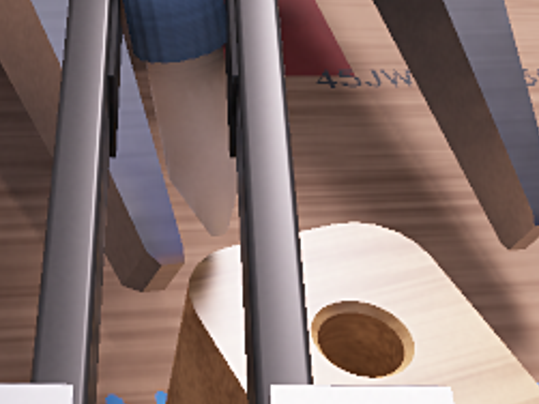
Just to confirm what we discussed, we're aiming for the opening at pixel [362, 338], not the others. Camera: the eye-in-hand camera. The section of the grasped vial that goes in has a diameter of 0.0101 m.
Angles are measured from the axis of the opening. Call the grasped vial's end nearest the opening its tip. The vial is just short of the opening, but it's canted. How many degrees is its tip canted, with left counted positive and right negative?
-21°
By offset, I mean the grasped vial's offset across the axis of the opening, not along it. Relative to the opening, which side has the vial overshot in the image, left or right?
Left
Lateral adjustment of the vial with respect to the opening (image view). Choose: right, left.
Right
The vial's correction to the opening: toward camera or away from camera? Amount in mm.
Toward camera, 9.8 mm.
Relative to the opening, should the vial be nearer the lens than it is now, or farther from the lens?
Nearer
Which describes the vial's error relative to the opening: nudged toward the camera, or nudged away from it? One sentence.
It's nudged away from the camera.
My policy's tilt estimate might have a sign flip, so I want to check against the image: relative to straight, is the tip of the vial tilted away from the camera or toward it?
The tip is tilted toward the camera.
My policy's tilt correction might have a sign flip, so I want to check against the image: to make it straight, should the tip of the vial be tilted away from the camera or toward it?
The tip should be tilted away from the camera.
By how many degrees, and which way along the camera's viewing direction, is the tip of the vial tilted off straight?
9° toward the camera
